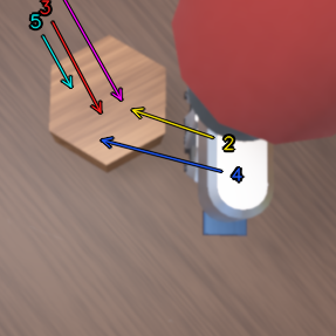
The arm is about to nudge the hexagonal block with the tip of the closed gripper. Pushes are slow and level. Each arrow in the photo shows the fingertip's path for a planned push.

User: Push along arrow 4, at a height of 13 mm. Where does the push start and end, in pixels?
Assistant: From [221, 171] to [102, 140]

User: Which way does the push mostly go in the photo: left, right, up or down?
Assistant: left

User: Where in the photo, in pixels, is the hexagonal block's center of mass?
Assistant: [108, 106]

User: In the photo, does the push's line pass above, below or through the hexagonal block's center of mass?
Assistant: Below it

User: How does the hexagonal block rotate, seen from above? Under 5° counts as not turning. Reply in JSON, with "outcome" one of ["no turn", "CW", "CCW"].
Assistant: {"outcome": "CW"}
